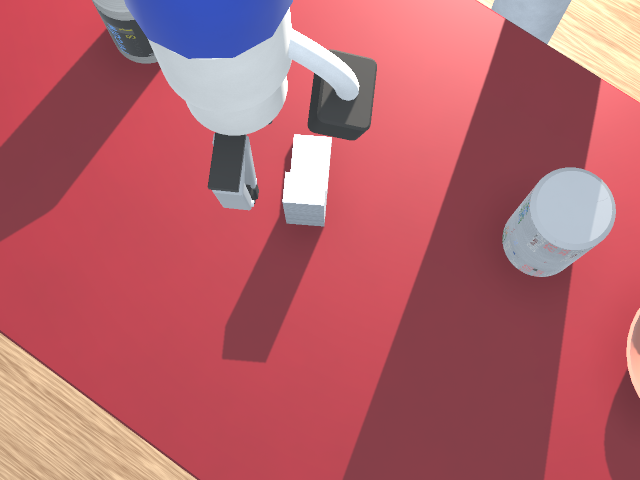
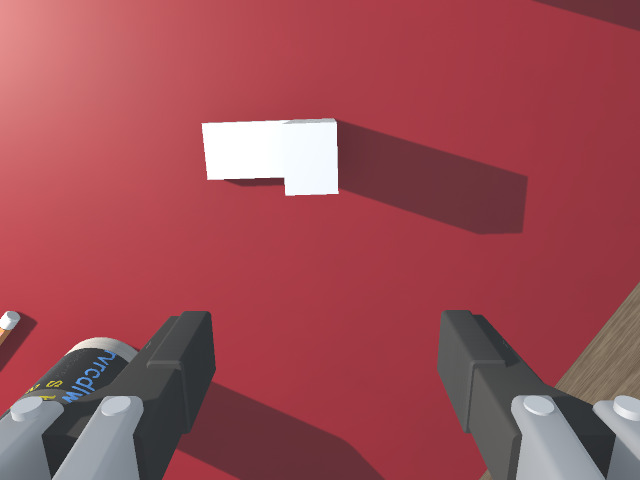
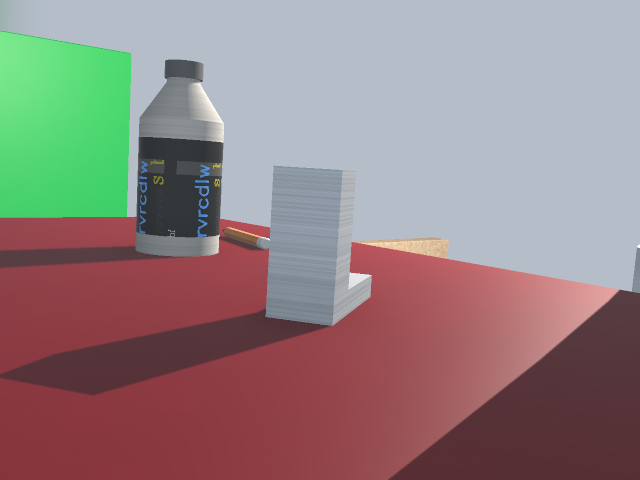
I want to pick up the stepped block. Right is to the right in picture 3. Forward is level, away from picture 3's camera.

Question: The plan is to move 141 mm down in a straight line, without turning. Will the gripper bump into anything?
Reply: No.
